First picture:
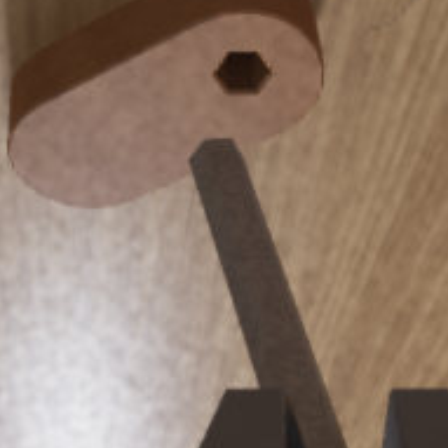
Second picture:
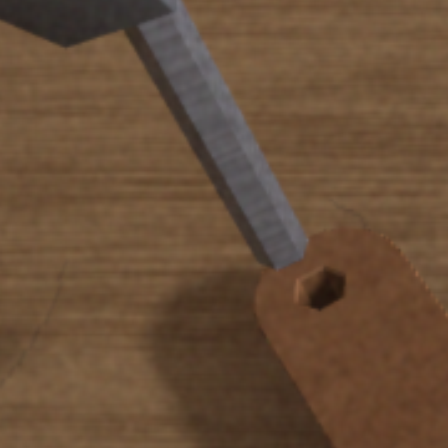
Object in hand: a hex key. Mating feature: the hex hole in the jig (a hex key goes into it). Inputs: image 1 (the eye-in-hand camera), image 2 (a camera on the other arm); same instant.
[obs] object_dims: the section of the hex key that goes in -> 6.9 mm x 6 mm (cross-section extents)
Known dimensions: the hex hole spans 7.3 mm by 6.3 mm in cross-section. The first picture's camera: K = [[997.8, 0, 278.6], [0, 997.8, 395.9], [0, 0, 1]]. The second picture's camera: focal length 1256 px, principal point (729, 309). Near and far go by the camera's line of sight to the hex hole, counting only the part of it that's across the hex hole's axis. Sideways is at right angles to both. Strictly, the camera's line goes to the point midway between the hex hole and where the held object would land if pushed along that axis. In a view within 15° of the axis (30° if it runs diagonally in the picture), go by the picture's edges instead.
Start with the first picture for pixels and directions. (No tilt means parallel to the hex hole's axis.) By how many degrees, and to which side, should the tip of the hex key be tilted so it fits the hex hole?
9° to the right

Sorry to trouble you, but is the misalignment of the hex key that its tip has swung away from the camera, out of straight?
Yes

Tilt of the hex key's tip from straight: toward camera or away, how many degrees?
Away, 3°

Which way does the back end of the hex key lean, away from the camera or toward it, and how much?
Toward the camera, 3 degrees.

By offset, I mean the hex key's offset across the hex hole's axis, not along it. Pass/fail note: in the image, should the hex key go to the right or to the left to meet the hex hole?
To the right

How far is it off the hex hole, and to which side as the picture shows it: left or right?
5 mm to the left

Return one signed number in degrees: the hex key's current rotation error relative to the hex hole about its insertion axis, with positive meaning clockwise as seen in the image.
5
